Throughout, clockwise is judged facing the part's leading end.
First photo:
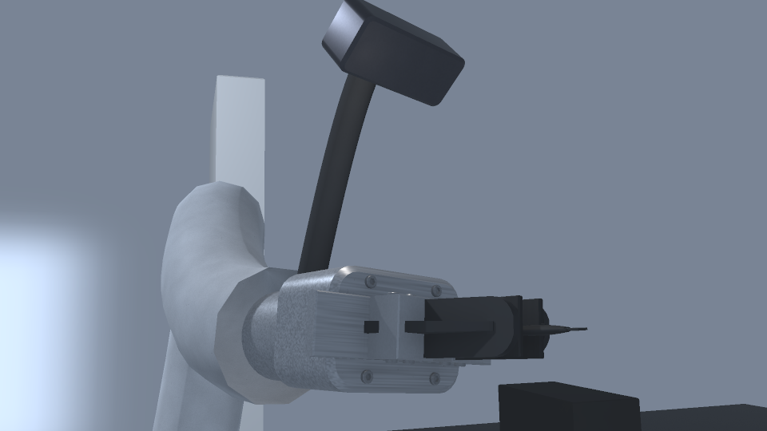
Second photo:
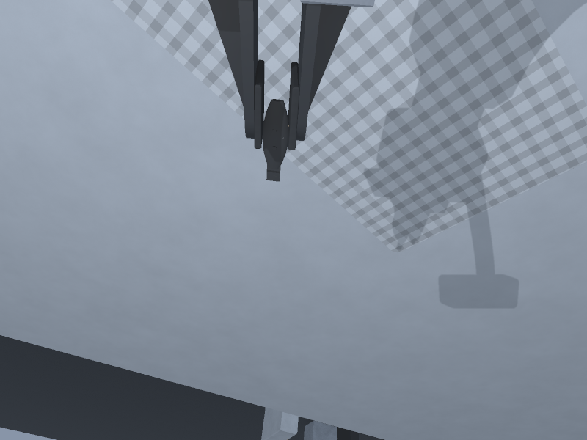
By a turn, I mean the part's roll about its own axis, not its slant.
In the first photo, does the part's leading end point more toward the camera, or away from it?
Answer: toward

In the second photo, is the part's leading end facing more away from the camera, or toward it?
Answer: away

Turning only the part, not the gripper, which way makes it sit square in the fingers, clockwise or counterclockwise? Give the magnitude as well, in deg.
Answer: clockwise, 6°
